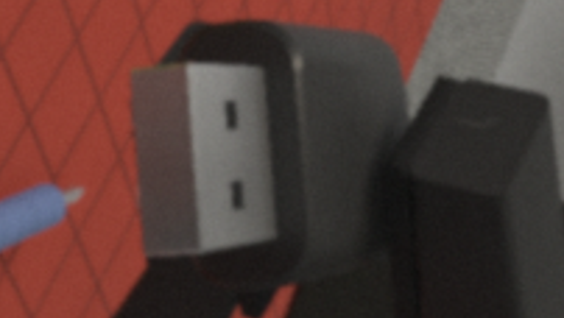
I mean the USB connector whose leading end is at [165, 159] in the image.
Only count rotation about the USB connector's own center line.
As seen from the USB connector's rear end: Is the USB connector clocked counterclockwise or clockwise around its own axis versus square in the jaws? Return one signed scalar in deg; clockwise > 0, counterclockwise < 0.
17
